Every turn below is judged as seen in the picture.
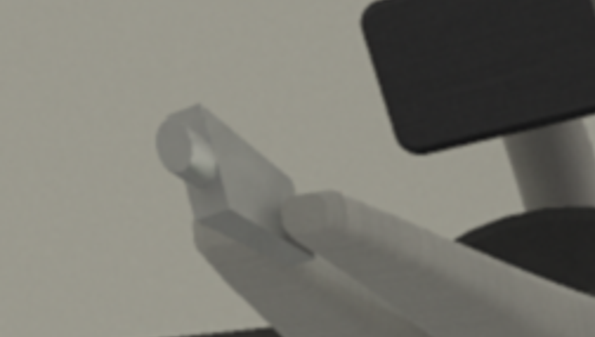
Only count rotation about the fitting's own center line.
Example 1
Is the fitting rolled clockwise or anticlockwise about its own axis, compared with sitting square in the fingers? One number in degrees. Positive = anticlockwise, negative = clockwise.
+10.3
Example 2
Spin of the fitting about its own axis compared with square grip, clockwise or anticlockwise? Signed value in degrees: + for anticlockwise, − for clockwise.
+10.3
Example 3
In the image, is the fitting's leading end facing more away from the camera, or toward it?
toward
